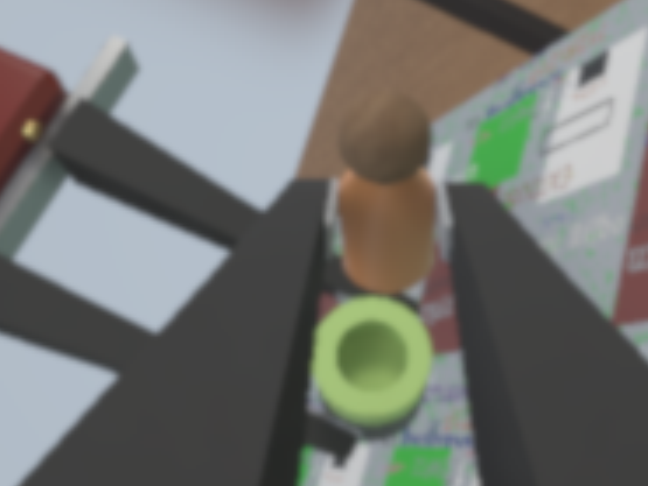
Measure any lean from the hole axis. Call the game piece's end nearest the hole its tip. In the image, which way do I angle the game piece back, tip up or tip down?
Tip up
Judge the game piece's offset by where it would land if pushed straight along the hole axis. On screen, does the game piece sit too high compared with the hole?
Yes
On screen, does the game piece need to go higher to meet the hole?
No
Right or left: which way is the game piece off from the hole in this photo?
It's off to the right.
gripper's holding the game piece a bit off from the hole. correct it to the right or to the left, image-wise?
to the left
